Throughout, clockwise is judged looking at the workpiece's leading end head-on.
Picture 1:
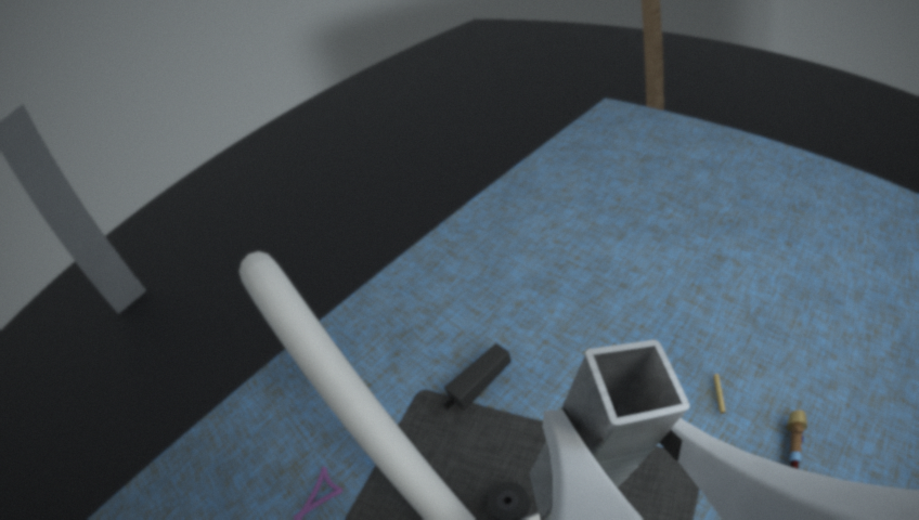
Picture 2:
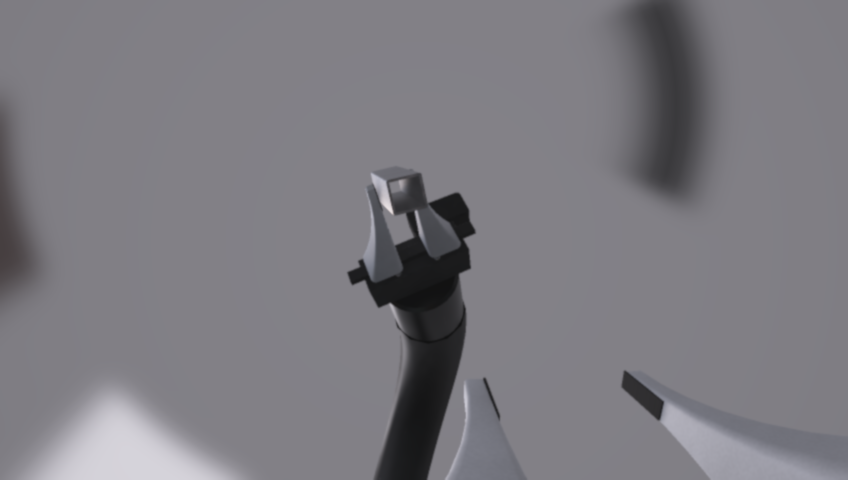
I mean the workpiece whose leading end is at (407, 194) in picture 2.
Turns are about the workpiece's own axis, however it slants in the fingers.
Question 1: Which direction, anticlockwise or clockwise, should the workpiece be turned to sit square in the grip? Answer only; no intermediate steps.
anticlockwise
